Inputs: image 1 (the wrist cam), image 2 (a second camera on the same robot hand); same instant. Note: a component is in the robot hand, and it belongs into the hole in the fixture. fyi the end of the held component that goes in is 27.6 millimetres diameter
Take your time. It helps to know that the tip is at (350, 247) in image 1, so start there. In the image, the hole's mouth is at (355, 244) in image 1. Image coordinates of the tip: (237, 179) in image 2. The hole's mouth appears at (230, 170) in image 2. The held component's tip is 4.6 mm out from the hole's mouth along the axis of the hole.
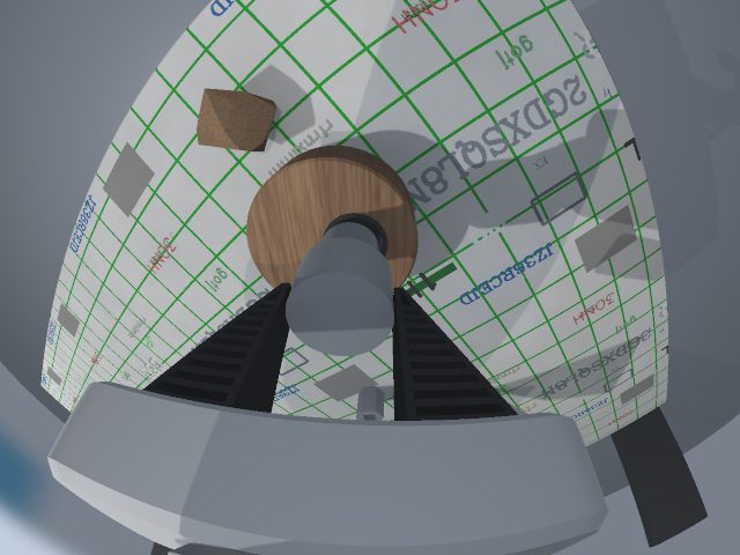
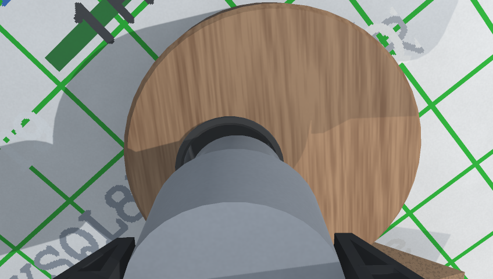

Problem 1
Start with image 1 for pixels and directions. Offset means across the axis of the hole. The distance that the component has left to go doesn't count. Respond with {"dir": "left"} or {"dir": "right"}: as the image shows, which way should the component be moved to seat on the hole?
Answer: {"dir": "right"}

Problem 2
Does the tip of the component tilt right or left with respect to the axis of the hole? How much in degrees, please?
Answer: Left, 2 deg

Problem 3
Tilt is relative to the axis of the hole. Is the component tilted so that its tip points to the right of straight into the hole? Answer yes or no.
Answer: no

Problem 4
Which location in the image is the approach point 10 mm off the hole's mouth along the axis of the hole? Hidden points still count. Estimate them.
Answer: (353, 254)

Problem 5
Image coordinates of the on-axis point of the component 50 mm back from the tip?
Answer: (339, 314)

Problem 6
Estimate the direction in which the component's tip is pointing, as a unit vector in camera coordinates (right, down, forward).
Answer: [0.00, -0.54, 0.84]

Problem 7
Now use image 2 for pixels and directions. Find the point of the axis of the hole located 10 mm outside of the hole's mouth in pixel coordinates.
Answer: (230, 184)

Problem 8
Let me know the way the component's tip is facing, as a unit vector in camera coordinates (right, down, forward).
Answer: [-0.01, -0.32, 0.95]

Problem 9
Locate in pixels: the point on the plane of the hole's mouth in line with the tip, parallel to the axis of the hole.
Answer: (236, 172)

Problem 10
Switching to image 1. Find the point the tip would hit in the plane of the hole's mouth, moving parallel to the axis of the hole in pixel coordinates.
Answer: (351, 242)

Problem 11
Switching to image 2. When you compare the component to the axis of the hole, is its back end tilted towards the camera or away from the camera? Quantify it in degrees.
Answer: 0 deg
